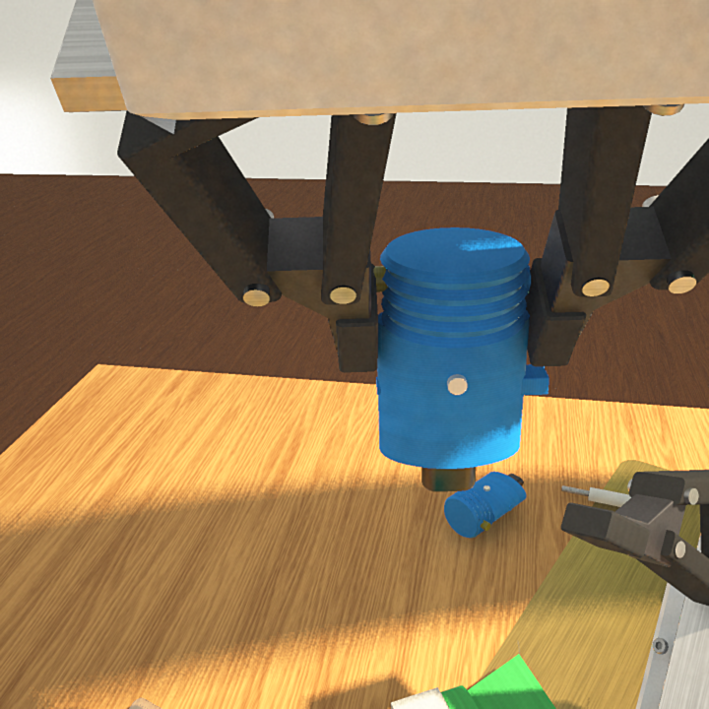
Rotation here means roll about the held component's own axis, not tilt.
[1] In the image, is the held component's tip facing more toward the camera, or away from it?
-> away
